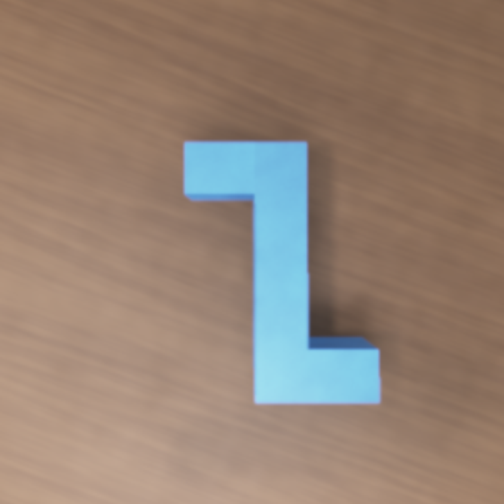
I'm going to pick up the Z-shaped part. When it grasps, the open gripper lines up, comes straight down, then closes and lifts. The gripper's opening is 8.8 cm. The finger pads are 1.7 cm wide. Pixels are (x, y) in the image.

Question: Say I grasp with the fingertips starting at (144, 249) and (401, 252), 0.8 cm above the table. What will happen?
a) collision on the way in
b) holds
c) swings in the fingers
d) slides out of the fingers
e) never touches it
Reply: b
